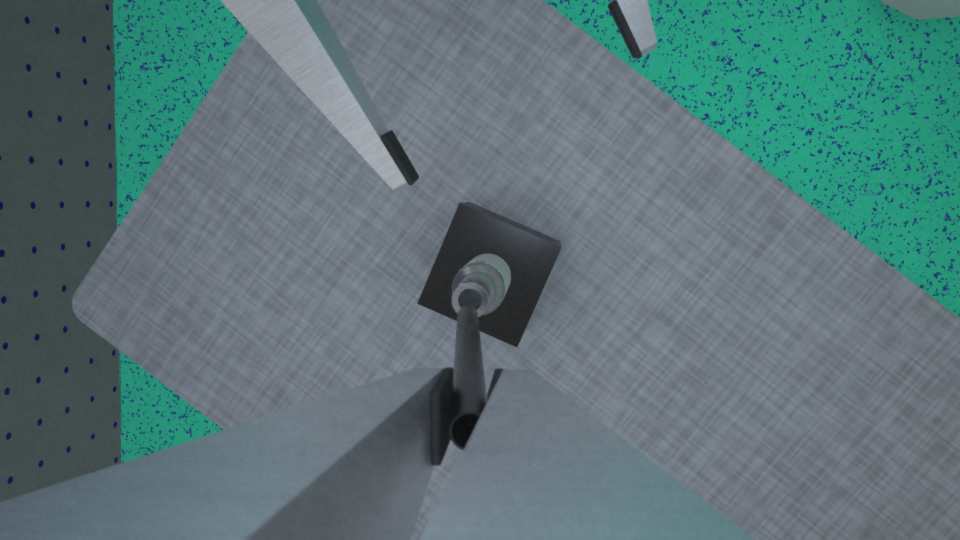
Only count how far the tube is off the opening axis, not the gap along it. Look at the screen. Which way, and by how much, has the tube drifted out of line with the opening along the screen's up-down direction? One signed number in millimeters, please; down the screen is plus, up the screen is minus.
+3 mm

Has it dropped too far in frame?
Yes

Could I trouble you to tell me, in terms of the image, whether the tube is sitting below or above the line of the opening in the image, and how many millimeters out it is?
Below, 3 mm

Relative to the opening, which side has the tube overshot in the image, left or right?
Right

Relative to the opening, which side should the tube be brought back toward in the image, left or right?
Left

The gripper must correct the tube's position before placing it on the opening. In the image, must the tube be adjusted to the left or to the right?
To the left

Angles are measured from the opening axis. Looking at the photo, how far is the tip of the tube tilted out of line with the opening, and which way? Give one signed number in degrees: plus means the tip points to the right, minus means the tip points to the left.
-6°

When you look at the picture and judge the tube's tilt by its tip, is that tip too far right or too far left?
The tip is too far left.
